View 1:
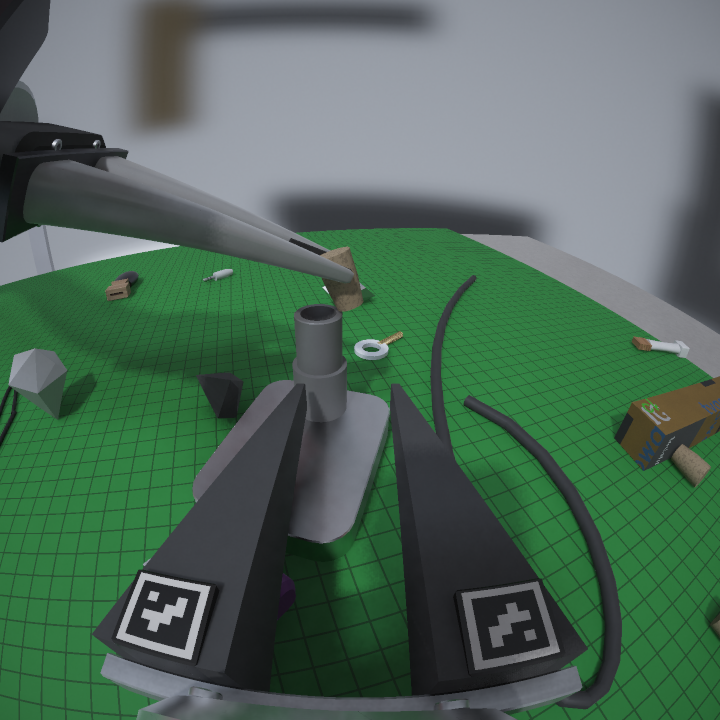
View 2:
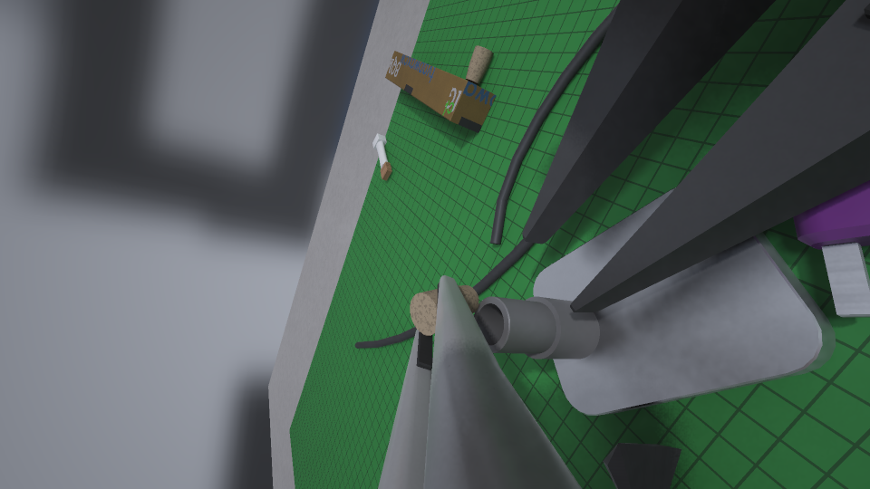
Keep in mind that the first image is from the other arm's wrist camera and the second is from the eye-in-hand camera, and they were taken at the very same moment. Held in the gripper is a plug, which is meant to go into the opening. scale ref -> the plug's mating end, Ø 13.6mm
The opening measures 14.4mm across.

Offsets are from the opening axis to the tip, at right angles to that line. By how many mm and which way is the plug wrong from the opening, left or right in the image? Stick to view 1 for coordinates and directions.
12.8 mm right
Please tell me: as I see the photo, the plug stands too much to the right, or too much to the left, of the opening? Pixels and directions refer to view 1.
Too much to the right
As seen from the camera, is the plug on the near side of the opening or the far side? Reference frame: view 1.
far
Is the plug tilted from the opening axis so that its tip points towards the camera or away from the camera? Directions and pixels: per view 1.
Towards
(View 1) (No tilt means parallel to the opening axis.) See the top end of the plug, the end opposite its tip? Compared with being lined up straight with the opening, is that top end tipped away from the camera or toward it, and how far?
Away from the camera, 4 degrees.
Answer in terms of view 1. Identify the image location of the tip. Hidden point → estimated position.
(350, 305)
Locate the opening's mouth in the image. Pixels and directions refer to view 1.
(318, 313)
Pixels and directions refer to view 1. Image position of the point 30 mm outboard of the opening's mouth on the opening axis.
(316, 238)
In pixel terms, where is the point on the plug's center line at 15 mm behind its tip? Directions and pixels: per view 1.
(337, 270)
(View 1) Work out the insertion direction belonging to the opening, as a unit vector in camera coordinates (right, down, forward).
[-0.03, 0.85, 0.52]
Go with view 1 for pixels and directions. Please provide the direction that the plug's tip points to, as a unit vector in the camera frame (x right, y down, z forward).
[0.31, 0.83, 0.45]
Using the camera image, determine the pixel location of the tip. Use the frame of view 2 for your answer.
(467, 299)
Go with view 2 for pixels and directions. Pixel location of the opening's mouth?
(489, 324)
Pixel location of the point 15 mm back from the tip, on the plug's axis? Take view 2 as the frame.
(439, 308)
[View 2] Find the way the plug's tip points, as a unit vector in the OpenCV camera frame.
[0.72, -0.11, 0.69]
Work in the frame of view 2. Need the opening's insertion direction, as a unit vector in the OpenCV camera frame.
[0.84, 0.17, 0.52]
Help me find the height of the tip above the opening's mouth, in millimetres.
2.5
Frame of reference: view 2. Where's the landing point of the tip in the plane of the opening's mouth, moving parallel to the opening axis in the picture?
(473, 299)
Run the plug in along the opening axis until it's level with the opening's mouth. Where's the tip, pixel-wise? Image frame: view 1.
(350, 311)
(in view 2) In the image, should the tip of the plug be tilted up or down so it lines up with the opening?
down
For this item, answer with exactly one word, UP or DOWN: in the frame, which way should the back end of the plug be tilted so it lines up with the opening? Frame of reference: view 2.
UP
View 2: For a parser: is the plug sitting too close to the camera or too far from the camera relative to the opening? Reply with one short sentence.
It is too far from the camera.
